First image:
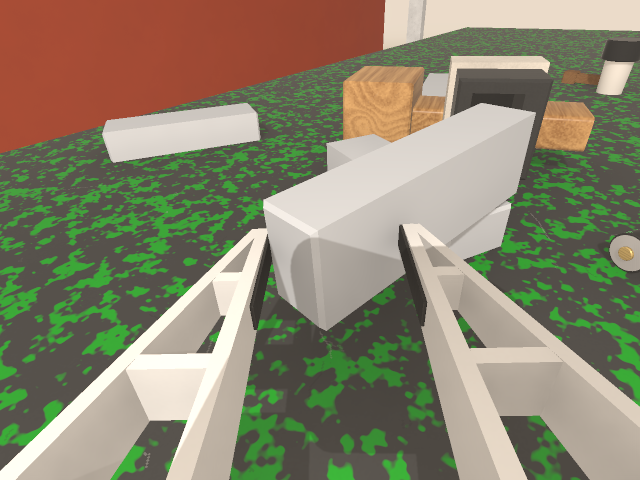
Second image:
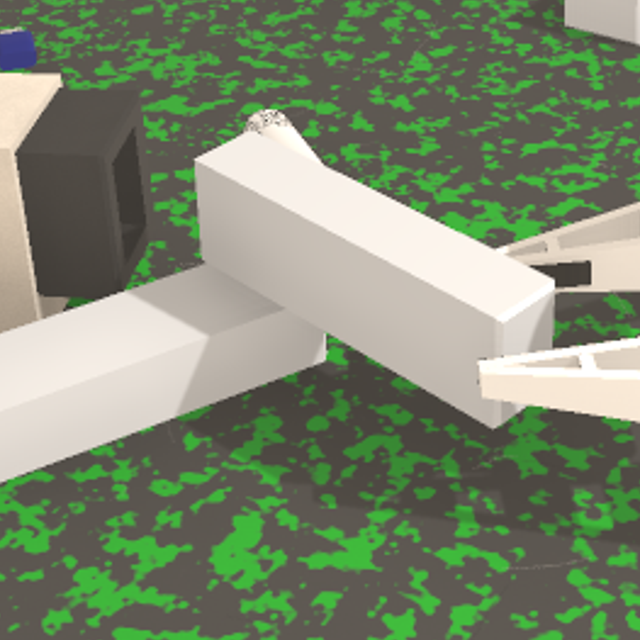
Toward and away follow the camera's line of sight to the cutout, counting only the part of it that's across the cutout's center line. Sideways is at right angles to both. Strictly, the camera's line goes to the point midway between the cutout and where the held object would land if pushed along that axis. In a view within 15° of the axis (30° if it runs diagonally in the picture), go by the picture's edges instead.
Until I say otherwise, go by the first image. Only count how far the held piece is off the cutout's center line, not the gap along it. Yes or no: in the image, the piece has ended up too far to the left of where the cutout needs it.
No
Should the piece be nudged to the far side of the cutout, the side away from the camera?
Yes
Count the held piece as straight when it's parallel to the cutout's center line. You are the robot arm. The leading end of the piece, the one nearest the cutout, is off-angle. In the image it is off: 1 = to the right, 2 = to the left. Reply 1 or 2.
1
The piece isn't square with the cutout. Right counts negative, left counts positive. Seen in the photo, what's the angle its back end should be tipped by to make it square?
-31°
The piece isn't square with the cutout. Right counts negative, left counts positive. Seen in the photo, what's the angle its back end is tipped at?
31°
